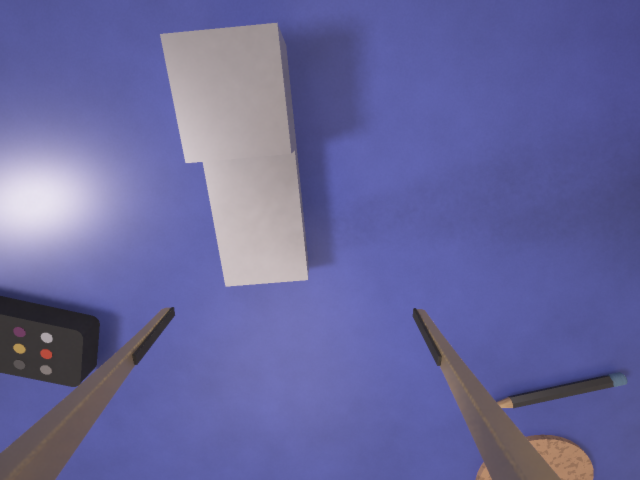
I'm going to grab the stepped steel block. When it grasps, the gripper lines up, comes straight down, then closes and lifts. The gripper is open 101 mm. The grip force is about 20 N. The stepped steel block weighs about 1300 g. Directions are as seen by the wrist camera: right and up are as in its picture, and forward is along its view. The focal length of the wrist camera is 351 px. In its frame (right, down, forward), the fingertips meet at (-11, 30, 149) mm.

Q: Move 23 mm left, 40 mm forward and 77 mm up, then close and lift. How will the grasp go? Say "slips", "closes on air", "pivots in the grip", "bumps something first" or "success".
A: success
